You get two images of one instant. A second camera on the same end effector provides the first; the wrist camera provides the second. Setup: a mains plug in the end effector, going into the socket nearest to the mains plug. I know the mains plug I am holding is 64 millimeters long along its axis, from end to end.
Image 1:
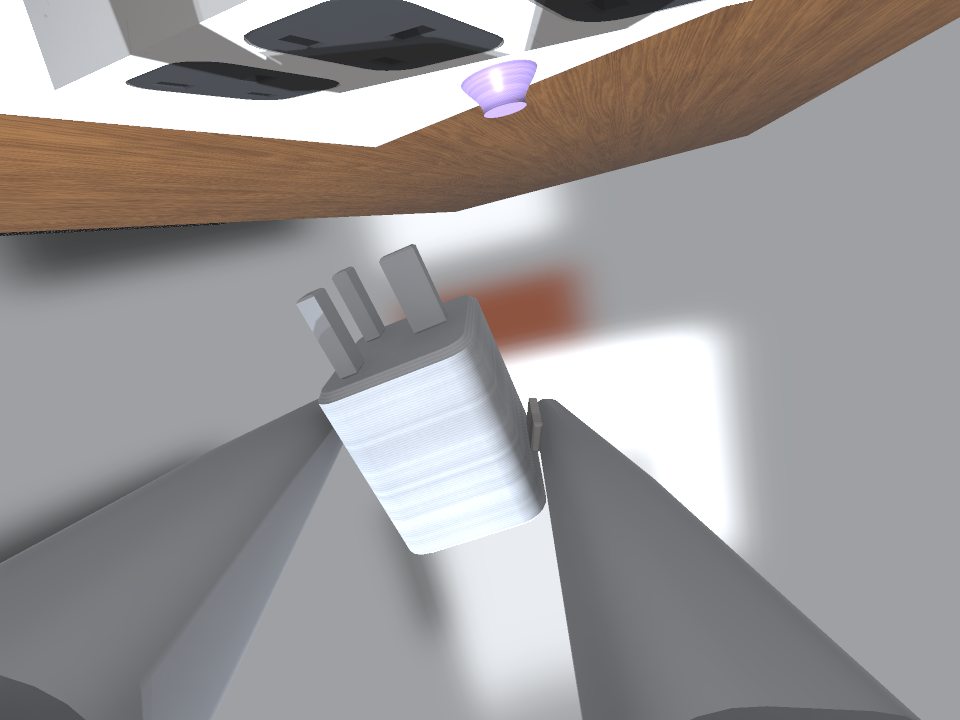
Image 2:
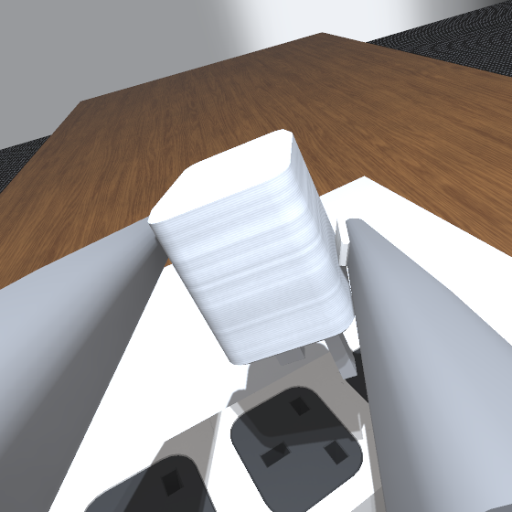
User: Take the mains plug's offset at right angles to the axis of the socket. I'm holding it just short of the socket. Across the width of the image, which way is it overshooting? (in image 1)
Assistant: To the left.
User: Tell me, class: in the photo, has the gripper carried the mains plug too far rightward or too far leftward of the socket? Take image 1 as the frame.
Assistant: It has carried it too far leftward.
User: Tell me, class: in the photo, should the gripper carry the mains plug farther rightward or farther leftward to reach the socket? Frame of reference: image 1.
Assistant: It should carry it farther rightward.
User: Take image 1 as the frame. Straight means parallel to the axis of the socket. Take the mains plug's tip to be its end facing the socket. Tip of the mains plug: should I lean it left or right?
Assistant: Right.
